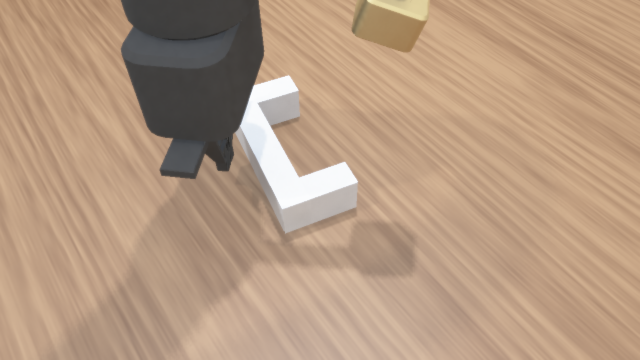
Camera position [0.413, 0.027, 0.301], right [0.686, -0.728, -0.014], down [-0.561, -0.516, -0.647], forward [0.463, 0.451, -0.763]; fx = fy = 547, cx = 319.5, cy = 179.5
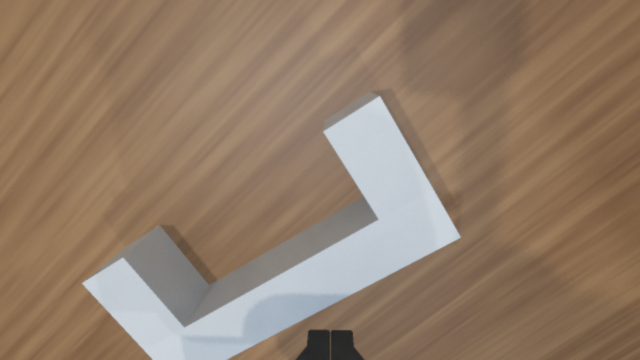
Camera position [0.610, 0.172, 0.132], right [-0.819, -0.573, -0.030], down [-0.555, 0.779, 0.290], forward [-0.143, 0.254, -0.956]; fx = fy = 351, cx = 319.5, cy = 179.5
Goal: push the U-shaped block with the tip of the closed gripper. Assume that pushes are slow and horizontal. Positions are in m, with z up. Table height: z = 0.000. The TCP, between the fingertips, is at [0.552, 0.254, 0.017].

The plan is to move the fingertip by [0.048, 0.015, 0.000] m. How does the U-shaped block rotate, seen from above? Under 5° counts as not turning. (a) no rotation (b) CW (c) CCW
b

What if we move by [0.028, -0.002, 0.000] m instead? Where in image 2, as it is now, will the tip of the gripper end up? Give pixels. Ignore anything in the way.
[273, 298]

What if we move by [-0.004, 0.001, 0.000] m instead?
[337, 344]

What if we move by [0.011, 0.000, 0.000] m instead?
[306, 323]

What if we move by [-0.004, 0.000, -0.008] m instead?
[339, 329]
